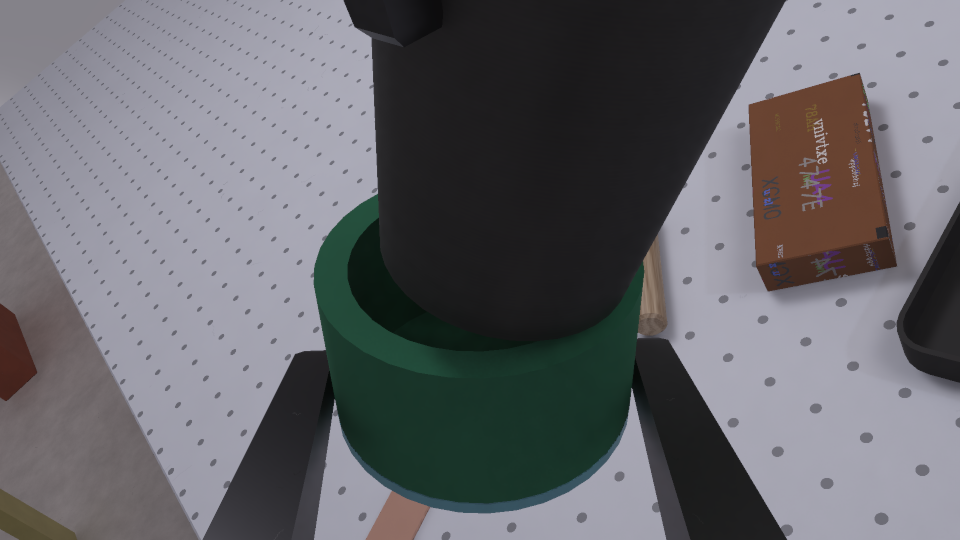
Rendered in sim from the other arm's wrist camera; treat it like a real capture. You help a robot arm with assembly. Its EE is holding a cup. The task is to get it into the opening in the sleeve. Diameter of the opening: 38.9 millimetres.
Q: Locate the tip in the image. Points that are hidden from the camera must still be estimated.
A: (505, 248)
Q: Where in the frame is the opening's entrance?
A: (478, 259)
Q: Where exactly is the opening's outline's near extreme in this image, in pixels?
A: (479, 351)
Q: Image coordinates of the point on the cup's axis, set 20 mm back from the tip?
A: (532, 133)
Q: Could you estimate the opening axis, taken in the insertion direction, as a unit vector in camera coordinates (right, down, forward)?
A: [0.03, 0.77, 0.63]
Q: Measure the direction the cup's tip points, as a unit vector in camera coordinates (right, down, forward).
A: [-0.16, 0.73, 0.67]
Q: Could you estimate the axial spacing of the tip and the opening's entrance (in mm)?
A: 3.6
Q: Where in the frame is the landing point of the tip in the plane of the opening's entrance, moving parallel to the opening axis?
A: (506, 267)
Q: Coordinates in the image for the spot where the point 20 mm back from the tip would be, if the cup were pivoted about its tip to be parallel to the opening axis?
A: (504, 127)
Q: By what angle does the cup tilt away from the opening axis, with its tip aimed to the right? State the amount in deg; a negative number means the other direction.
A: -11
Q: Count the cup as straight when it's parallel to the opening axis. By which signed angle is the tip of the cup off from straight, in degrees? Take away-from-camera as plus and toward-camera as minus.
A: +3°
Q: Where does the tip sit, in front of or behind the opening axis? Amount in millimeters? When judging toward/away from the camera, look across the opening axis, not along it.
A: 2.0 mm in front
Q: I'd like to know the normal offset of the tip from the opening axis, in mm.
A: 4.5
